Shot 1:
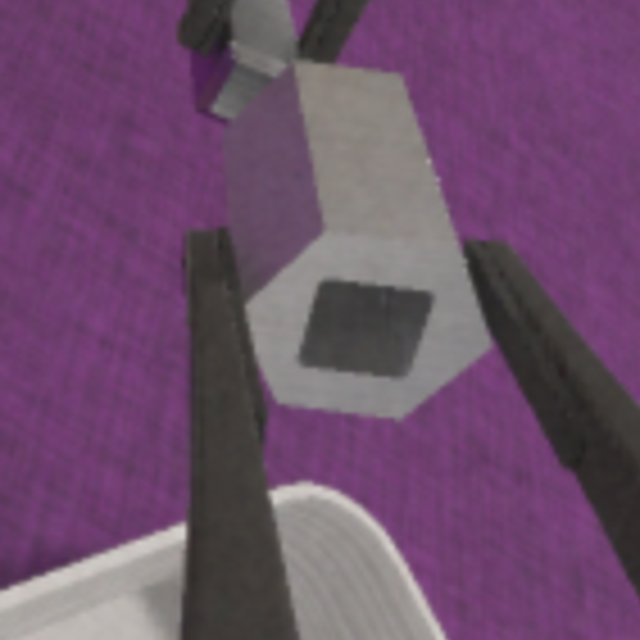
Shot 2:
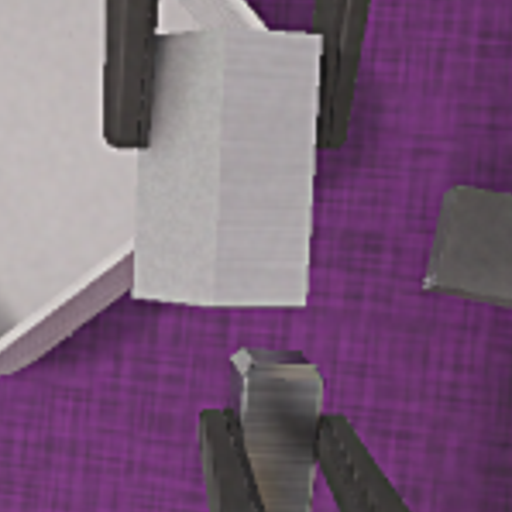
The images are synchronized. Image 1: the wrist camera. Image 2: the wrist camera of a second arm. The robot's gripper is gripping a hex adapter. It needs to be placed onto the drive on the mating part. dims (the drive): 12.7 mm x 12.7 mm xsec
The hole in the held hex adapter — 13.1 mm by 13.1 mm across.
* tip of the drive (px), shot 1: [251, 97]
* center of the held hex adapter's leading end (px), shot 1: [325, 144]
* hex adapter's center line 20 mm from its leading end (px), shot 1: [343, 231]
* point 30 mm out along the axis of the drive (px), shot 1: [270, 206]
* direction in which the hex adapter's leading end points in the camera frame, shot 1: [0.04, -0.51, 0.86]
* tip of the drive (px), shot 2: [276, 356]
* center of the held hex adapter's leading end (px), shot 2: [221, 297]
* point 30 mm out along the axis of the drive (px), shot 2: [293, 166]
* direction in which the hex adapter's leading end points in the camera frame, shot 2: [-0.03, 0.99, 0.13]
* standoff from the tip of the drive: 9.5 mm
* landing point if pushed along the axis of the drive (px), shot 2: [216, 356]
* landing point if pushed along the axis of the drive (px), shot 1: [317, 113]
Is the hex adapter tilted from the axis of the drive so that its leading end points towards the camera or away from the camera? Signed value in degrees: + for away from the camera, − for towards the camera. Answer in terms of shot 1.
-4
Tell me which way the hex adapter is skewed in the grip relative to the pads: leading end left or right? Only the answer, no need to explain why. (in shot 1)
right
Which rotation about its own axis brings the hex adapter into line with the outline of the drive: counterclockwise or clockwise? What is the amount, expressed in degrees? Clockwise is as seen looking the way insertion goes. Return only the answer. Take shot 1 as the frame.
17° clockwise
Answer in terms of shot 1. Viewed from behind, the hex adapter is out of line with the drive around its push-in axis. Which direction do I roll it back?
Clockwise
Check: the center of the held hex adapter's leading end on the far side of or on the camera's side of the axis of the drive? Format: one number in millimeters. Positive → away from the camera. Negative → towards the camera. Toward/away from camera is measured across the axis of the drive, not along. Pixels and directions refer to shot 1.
4.8
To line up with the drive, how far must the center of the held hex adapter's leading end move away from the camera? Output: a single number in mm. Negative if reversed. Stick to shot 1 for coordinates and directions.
-4.8
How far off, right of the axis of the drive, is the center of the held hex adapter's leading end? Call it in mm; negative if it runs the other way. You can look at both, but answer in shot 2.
-9.3
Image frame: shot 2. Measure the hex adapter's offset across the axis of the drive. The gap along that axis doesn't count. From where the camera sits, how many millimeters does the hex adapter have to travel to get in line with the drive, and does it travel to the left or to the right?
9.3 mm, to the right
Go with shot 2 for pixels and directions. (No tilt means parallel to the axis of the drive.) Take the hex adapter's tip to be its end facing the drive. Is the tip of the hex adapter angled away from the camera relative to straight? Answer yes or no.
no
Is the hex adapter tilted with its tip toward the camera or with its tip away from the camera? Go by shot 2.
It's tilted 4° with its tip toward the camera.
